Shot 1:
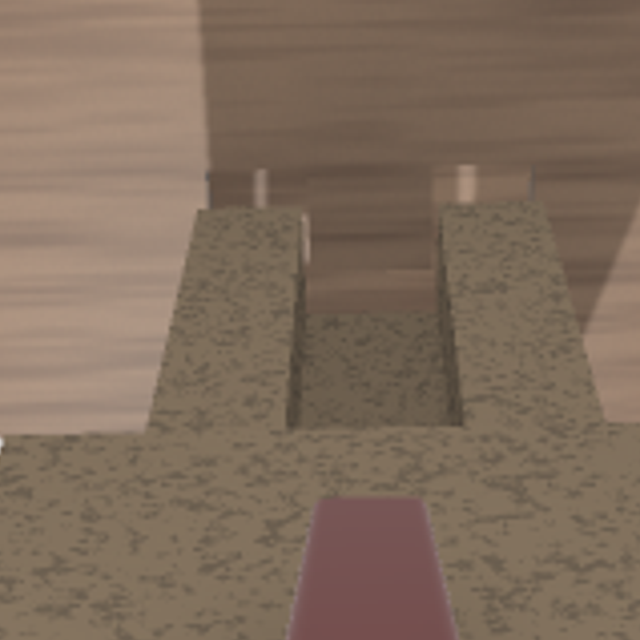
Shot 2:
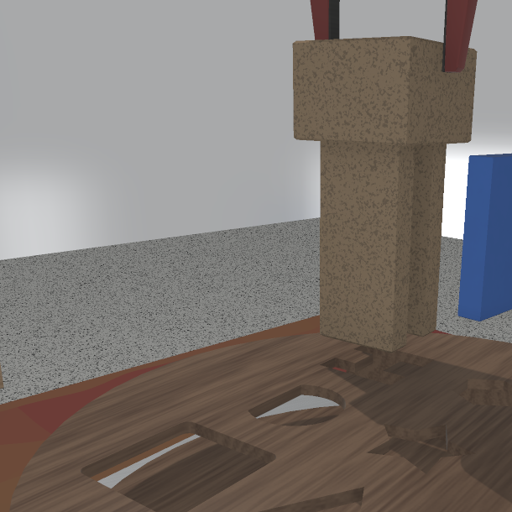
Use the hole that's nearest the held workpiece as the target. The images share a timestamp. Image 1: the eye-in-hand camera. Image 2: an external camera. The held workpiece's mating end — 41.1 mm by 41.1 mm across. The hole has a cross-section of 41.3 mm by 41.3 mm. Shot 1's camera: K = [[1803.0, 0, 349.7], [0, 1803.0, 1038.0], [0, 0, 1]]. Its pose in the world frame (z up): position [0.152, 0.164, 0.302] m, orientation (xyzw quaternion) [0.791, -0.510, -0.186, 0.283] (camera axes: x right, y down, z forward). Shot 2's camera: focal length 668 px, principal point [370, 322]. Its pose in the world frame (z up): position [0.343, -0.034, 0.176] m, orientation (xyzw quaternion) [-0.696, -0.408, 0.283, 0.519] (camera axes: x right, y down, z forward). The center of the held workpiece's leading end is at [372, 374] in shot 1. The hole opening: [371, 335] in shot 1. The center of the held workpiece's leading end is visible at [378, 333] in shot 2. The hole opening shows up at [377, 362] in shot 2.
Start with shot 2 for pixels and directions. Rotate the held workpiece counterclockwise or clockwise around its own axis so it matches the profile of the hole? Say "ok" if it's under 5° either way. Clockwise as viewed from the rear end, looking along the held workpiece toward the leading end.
ok
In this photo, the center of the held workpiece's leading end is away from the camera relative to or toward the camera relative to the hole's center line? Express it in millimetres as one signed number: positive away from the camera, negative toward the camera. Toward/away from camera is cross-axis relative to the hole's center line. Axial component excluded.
0.0
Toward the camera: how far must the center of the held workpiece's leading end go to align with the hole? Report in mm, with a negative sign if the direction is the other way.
0.0
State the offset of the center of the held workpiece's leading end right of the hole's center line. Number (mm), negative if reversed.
0.0
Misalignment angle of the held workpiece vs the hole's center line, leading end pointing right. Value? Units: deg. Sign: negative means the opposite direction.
0.2
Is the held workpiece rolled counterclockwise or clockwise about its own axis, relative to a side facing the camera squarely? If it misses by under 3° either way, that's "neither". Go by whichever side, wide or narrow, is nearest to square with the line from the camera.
clockwise
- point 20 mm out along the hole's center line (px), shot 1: [372, 389]
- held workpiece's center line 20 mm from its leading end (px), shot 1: [373, 435]
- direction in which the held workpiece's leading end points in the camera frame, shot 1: [0.00, -0.64, 0.77]
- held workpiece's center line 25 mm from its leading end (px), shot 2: [380, 284]
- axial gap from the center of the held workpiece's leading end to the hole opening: 14.9 mm
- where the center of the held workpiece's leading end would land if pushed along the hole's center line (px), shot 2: [377, 362]
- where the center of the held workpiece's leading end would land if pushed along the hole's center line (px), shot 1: [371, 335]
